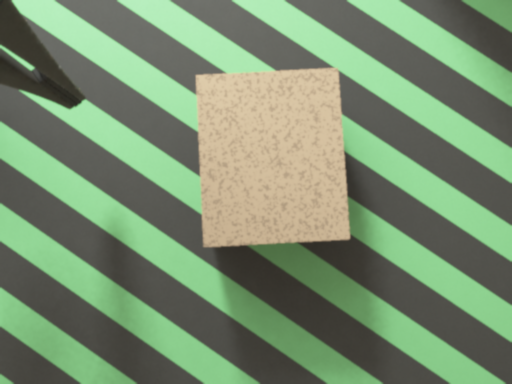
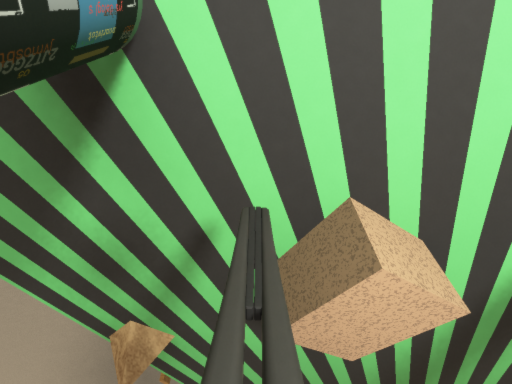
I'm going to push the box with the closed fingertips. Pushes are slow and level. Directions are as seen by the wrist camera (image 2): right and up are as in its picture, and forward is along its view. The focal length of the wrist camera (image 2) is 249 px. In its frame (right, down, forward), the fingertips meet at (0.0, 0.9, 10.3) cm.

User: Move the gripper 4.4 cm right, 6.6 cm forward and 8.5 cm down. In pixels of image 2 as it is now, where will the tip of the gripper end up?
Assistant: (320, 329)

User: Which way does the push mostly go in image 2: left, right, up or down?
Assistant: down

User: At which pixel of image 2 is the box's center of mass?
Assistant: (351, 286)

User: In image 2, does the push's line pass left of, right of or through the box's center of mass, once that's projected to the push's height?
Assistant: Left of it

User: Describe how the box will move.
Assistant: It slides, and turns counterclockwise by about 30° (seen from above).
